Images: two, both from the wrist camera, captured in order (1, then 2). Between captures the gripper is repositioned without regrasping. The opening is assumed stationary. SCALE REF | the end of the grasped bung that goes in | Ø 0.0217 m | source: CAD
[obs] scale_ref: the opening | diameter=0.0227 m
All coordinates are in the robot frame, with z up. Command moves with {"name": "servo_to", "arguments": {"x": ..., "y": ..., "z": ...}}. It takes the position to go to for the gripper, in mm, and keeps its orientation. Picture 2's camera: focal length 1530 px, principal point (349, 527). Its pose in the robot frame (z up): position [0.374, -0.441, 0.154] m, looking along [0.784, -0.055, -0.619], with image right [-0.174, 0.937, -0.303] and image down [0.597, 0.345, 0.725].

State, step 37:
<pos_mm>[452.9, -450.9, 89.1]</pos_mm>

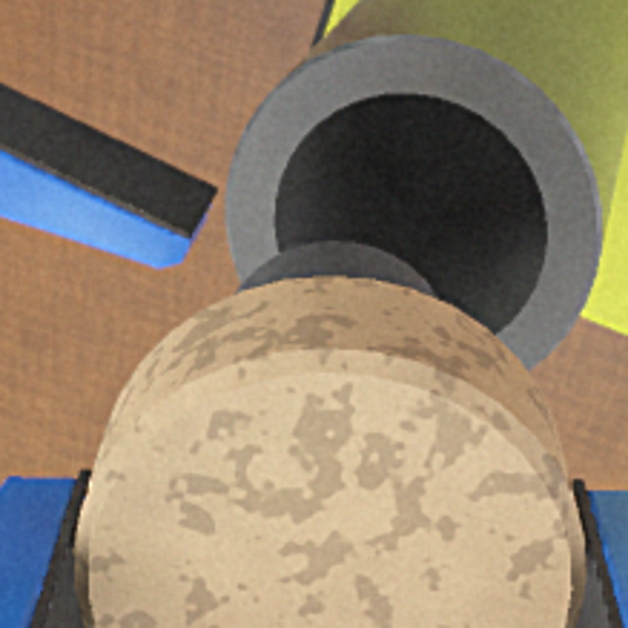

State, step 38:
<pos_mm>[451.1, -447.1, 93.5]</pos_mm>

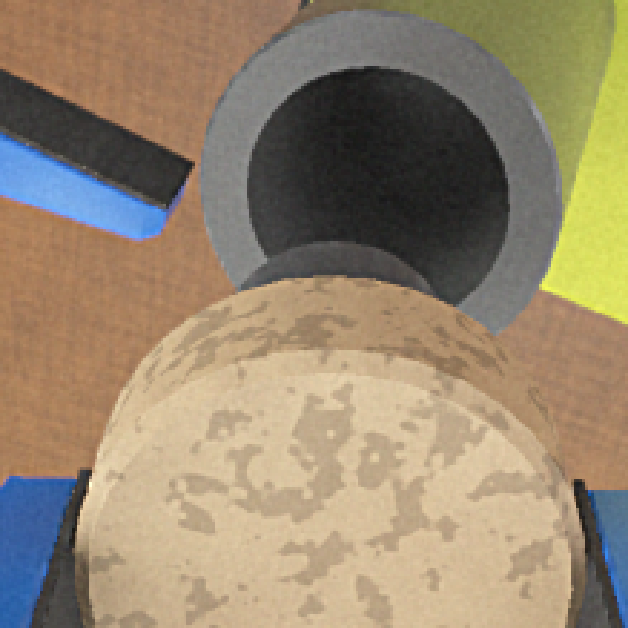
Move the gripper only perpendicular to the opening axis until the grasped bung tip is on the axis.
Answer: {"name": "servo_to", "arguments": {"x": 444.8, "y": -448.9, "z": 91.4}}

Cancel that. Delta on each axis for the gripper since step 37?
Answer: [-1.8, 3.8, 4.4]

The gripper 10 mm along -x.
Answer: {"name": "servo_to", "arguments": {"x": 441.1, "y": -447.1, "z": 93.5}}
